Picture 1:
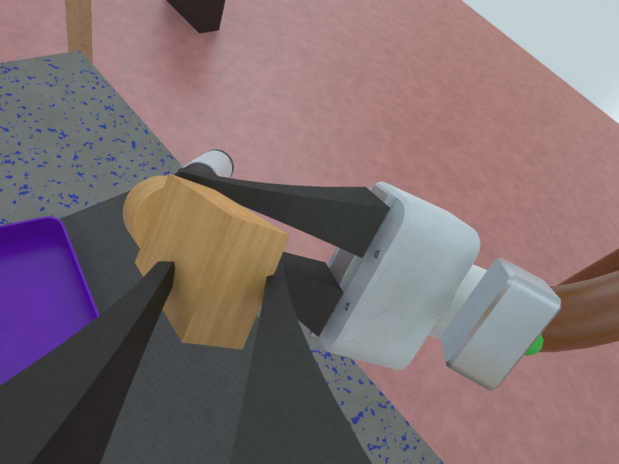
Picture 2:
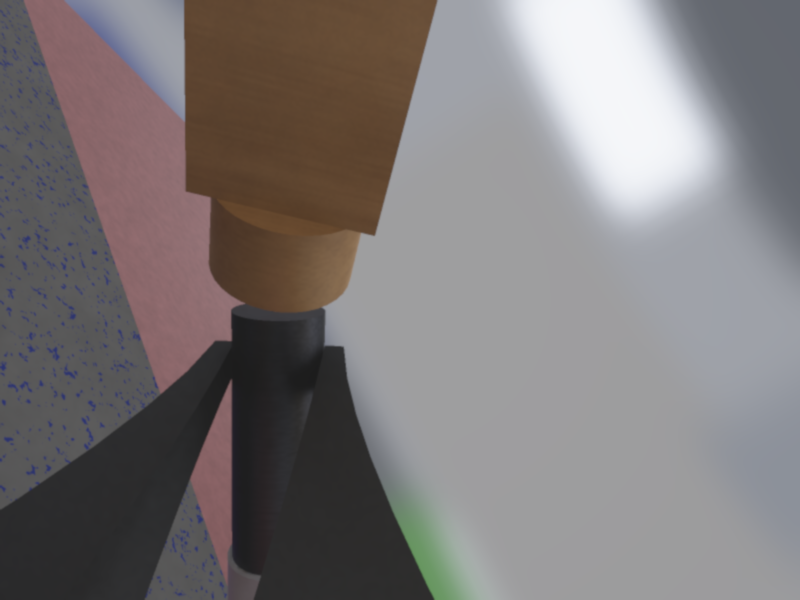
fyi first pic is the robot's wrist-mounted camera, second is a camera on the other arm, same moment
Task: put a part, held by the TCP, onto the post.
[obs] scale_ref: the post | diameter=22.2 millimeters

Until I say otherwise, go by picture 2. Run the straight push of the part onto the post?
No. Tilt the part's back end 5.2° left and 31.1° away from the camera, pivoting on its leading end. Then guide it straight on.
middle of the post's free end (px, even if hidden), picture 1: (167, 206)
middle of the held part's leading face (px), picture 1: (161, 211)
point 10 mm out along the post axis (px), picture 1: (161, 211)
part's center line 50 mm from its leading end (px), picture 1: (199, 248)
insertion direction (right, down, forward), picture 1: [-0.01, -0.30, 0.96]
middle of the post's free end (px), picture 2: (279, 310)
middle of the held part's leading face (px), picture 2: (281, 265)
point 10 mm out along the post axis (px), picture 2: (279, 269)
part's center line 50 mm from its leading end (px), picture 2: (310, 51)
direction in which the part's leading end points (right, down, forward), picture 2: [-0.24, 0.73, 0.64]
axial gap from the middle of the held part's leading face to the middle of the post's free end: 11.0 mm
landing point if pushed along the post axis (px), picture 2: (281, 310)
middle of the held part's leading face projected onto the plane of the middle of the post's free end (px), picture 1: (169, 205)

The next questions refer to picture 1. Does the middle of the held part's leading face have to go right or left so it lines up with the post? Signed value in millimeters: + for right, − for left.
-0.7
